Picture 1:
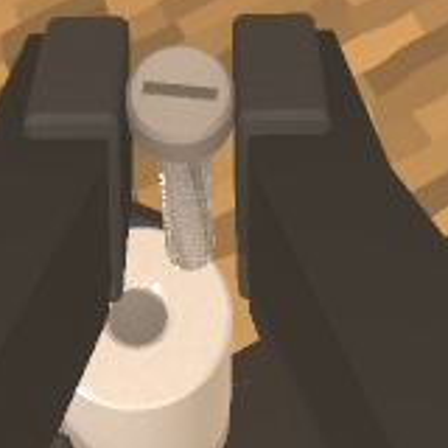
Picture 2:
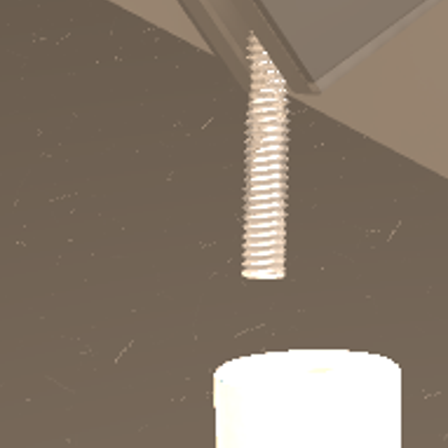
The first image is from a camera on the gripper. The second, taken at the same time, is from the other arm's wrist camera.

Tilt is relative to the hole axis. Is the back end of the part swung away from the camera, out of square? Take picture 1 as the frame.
No
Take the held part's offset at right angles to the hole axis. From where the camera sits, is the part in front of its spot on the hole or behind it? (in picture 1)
behind
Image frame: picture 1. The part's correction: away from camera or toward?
Toward the camera.
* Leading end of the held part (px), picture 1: (190, 249)
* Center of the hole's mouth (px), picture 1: (137, 313)
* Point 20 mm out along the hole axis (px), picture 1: (128, 206)
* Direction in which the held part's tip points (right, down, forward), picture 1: [0.00, 0.60, 0.80]
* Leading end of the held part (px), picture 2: (263, 276)
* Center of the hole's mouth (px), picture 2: (306, 366)
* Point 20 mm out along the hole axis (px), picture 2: (300, 137)
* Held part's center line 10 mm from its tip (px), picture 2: (266, 163)
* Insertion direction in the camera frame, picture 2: [0.02, 0.99, 0.14]
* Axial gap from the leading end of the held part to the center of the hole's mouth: 7.6 mm
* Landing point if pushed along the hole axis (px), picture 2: (266, 360)
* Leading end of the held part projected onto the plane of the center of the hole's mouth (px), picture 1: (190, 287)
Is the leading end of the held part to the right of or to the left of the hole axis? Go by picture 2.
Left
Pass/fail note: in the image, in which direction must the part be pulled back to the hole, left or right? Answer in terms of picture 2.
Right
